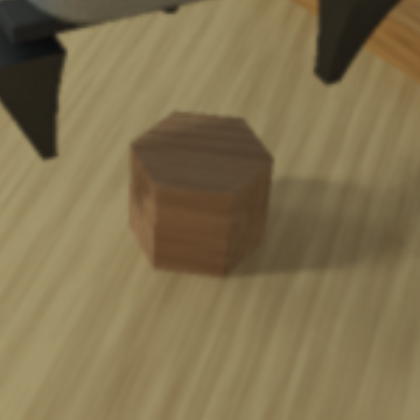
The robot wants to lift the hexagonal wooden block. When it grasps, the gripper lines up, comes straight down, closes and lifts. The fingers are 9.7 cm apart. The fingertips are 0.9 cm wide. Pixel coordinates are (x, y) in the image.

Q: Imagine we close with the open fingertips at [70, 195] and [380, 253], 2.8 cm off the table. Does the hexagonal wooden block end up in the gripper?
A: No.
